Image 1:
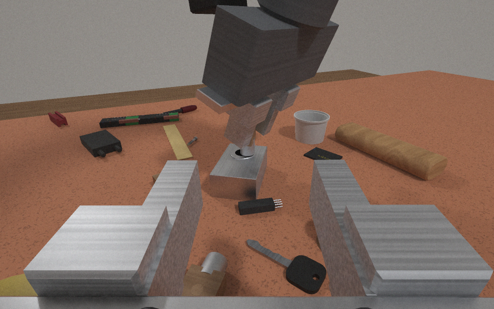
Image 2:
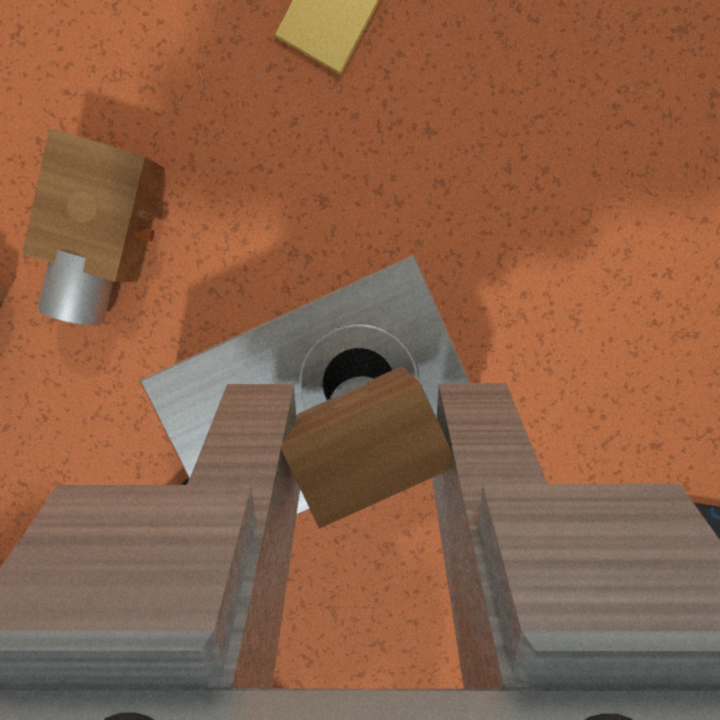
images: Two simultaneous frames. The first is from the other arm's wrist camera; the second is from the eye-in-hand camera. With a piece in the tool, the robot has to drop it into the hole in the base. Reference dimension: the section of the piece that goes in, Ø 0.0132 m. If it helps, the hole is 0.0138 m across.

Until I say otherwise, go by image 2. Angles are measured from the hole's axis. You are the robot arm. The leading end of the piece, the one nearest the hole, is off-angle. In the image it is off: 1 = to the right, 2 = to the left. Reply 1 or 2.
2

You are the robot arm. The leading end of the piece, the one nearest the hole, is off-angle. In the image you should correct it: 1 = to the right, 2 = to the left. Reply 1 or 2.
1

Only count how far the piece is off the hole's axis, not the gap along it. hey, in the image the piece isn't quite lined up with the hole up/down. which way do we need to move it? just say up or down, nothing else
up

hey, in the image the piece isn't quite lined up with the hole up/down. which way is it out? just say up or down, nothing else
down

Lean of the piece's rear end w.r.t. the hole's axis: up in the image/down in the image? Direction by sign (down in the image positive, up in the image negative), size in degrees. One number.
-3

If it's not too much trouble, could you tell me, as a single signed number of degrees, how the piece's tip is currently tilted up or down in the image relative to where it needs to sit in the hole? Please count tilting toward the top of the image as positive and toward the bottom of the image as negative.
-3°
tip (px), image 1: (247, 153)
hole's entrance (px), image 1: (242, 152)
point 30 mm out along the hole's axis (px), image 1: (241, 120)
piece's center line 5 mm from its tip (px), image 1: (247, 147)
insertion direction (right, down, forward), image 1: [0.01, 0.89, 0.45]
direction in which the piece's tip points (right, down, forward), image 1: [0.03, 0.92, 0.40]
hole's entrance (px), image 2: (358, 383)
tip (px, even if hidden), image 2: (362, 410)
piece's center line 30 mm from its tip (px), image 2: (367, 445)
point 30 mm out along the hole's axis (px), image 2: (356, 420)
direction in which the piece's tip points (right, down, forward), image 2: [-0.02, -0.07, 1.00]
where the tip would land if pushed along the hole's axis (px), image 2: (362, 409)
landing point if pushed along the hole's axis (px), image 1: (247, 153)
